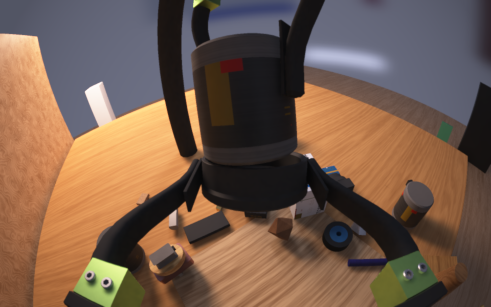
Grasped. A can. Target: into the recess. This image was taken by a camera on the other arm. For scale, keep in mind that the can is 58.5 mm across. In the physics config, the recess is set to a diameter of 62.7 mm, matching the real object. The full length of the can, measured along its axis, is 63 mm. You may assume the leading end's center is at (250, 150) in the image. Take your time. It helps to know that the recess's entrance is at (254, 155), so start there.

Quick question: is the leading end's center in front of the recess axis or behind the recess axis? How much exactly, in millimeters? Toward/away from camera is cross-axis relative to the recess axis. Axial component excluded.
Unclear from this view: probably between 12.0 mm in front and 3.0 mm behind. A closer look or another angle would help.
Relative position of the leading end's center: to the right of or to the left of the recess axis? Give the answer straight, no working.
Left
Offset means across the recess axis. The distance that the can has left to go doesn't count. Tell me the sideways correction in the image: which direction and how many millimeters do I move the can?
Right, 2.5 mm
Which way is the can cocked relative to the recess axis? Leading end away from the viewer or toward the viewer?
Away
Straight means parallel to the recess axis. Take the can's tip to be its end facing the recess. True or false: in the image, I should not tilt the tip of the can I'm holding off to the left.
False
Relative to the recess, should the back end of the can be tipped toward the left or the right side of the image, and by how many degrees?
Toward the right side, 5 degrees
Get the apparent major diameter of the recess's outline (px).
93 px
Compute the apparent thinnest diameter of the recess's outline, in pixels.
18 px
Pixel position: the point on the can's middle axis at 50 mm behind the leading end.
(242, 69)
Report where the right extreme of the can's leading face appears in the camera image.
(293, 146)
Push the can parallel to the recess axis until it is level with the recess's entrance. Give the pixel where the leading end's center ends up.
(250, 158)
